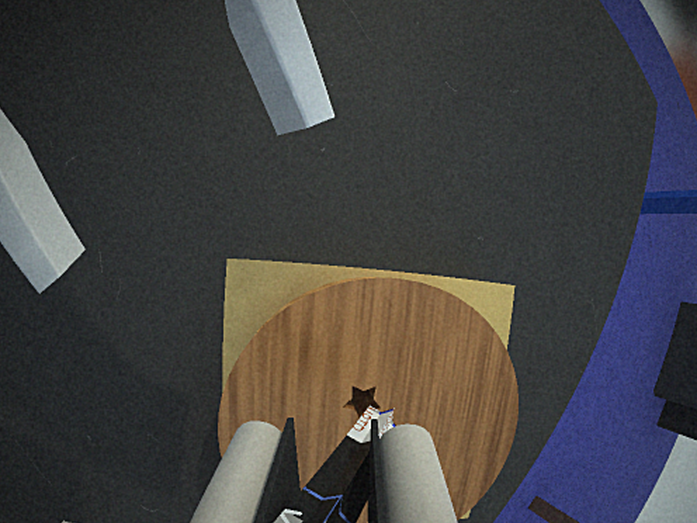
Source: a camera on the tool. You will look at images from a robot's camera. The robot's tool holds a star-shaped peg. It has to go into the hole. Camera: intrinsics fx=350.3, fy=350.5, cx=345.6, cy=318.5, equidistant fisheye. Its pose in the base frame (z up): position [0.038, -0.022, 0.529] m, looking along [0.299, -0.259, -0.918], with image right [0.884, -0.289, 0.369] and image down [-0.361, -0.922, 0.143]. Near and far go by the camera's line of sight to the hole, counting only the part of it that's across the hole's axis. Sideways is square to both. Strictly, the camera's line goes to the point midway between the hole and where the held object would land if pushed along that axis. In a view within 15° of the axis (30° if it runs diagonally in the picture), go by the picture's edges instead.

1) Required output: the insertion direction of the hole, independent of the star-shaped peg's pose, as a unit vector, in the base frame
[0.24, -0.10, -0.97]
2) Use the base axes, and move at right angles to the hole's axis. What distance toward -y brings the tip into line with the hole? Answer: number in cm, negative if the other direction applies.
0.2
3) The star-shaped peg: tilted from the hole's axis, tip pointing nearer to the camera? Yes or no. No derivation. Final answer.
no
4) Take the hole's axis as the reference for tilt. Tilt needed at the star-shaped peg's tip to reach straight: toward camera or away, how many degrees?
Toward, 12°
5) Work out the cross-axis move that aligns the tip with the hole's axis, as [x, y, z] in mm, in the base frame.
[-1.7, -2.4, -0.2]
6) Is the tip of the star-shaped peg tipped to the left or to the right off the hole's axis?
right
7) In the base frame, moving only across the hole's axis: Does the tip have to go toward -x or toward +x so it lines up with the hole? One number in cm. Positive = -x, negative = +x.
0.2
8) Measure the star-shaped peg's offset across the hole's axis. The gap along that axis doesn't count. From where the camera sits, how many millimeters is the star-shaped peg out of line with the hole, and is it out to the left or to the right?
2 mm, to the right
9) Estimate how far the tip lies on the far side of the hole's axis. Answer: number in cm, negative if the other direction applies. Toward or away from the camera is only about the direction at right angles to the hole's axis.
-0.2
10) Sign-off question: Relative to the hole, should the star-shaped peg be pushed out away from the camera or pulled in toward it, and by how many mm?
Out away from the camera, 2 mm
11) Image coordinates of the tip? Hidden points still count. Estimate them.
(381, 422)
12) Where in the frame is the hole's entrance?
(362, 401)
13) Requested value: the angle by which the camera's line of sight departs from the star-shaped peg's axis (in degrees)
26°
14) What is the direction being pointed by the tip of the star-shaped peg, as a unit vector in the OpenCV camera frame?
[0.32, -0.11, 0.94]
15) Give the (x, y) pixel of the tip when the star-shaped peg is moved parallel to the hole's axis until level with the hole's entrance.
(365, 393)
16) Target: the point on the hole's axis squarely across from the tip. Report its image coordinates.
(377, 433)
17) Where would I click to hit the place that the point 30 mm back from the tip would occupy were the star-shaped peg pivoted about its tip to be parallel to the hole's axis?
(419, 495)
